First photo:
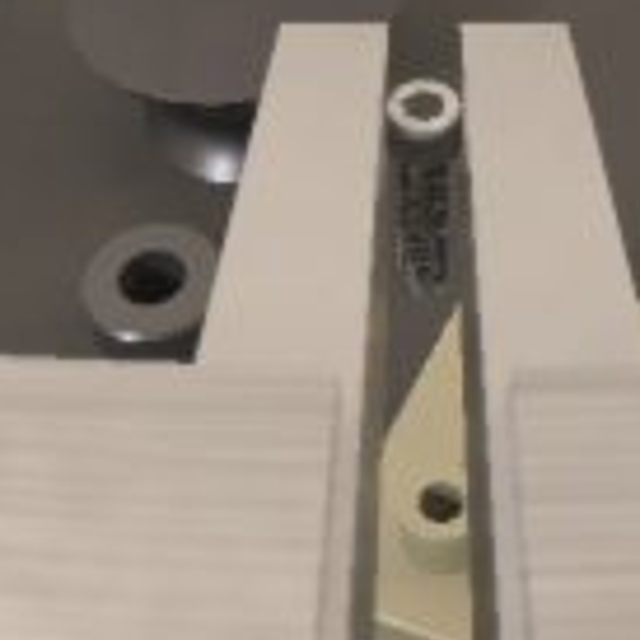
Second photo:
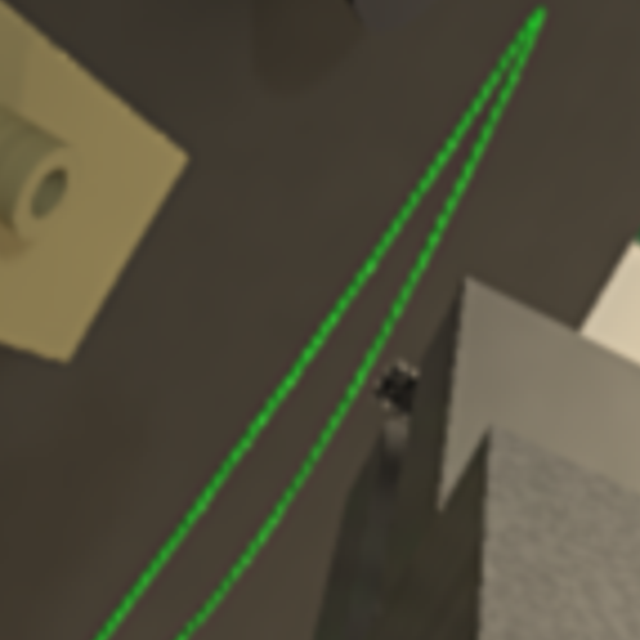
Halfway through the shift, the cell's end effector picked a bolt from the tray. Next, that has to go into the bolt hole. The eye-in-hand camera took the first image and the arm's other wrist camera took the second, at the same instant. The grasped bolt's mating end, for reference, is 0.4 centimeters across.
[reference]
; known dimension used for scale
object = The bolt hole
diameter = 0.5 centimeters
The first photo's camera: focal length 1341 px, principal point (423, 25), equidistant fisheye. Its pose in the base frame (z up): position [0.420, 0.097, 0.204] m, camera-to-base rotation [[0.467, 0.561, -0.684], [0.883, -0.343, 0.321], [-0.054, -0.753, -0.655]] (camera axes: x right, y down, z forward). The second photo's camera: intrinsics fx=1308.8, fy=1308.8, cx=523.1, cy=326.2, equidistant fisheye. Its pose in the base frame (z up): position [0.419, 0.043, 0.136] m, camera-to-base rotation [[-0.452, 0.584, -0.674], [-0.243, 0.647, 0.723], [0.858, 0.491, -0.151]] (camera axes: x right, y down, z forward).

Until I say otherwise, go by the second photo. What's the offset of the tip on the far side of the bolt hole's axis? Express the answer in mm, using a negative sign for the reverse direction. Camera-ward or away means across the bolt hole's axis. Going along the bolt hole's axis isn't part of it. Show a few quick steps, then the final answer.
The second photo: tip at (384, 379), bolt hole at (49, 193)
The first photo: tip at (423, 280), bolt hole at (441, 502)
Let g be the gap along the axis, d the offset away from the second photo's camera, and s the offset downward in the second photo
s ≈ -1.4 mm
In the second photo it looks 31.3 mm out along the axis: 0.87 g + 0.49 d = 31.3
In the first photo it looks 19.4 mm out along the axis: 0.48 g + 0.77 d - 0.42 s = 19.4
Solving: g = 34.2 mm, d = 3.1 mm
Answer: 3.1
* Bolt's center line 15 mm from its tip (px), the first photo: (423, 162)
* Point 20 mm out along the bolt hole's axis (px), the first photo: (431, 400)
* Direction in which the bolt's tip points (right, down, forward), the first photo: [0.00, 0.75, 0.66]
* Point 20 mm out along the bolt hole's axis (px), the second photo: (227, 303)
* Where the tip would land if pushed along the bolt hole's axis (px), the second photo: (71, 188)
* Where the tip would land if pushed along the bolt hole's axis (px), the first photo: (441, 475)
